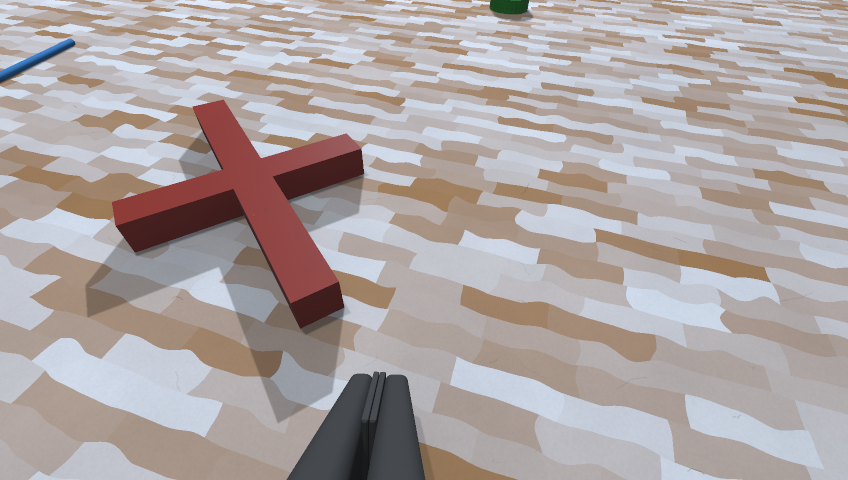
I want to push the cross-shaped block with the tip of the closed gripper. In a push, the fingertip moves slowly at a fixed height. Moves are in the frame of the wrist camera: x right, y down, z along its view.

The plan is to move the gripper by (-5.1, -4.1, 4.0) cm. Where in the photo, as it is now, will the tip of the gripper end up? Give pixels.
(248, 240)

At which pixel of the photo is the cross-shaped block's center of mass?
(252, 186)

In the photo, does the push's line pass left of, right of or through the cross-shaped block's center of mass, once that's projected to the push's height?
Left of it

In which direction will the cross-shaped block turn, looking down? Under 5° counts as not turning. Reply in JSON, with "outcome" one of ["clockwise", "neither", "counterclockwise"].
{"outcome": "clockwise"}

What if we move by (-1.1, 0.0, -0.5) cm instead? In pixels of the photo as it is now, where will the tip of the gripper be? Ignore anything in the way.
(333, 413)
